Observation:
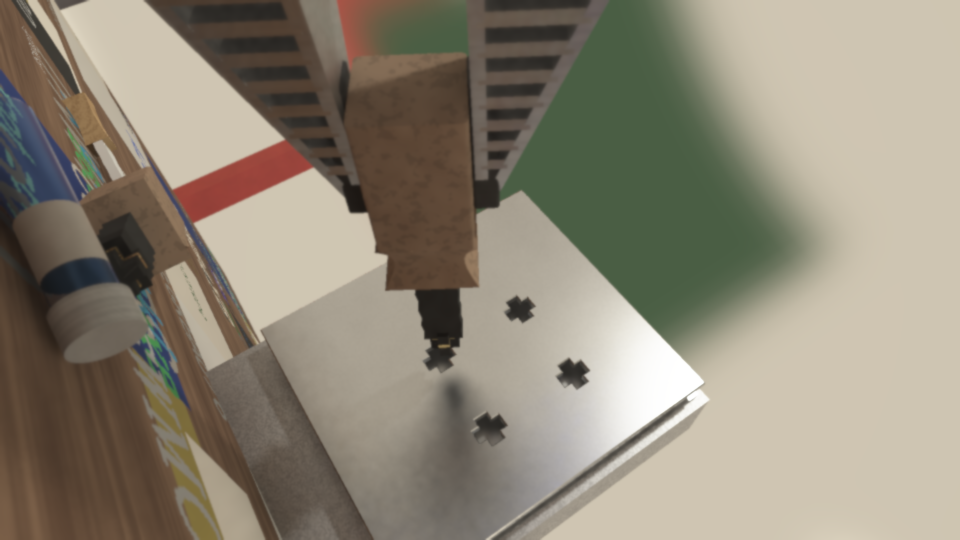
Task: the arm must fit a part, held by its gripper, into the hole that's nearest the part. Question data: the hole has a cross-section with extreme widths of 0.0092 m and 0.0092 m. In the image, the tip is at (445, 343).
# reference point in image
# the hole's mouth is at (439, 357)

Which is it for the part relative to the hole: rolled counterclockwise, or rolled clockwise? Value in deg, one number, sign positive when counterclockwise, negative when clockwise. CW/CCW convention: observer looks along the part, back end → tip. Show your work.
Across its tip, its midline runs from (432, 344) to (459, 343)
Matched to the hole, that would run from (434, 350) to (457, 336)
So it's rolled about 32° clockwise
Answer: -32

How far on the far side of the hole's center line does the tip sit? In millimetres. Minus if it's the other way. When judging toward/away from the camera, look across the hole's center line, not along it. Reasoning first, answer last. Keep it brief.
Tip at (445, 343), hole at (439, 357)
Gap along the axis ≈ 14.6 mm
Pushed straight in, it lands at (449, 366)
Its miss has a component of 10.5 px toward the camera
Scale that way ≈ 2.97 px/mm
Offset = 10.5 / 2.97 = 3.5 mm
Answer: -3.5

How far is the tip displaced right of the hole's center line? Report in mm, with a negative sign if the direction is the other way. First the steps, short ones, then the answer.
Tip at (445, 343), hole at (439, 357)
Gap along the axis ≈ 14.6 mm
Pushed straight in, it lands at (449, 366)
Its miss has a component of 8.5 px right
Scale that way ≈ 3.3 px/mm
Offset = 8.5 / 3.3 = 2.6 mm
Answer: 2.6

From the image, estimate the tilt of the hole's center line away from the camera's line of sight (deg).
27°

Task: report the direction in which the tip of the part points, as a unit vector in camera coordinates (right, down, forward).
[0.02, 0.56, 0.83]

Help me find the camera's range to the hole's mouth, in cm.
19.5 cm

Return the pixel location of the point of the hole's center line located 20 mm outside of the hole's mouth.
(433, 324)
